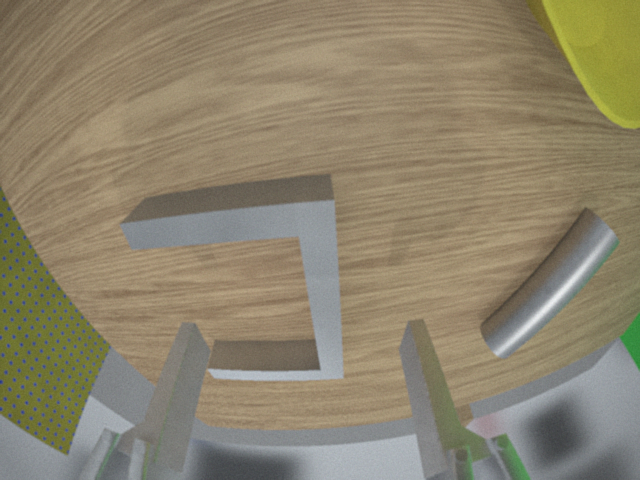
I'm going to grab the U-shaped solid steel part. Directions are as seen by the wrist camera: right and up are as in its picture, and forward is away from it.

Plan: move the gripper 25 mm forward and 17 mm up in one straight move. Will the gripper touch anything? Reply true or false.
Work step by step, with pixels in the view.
Path of the gripper's tip: (300, 341) to (302, 291)
Height above the table: 44 mm to 14 mm
Nothing is in the way.
Answer: false

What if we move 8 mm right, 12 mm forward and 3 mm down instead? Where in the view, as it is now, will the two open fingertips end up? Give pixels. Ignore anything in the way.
(228, 338) and (411, 333)

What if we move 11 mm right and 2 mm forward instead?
(228, 339) and (426, 333)
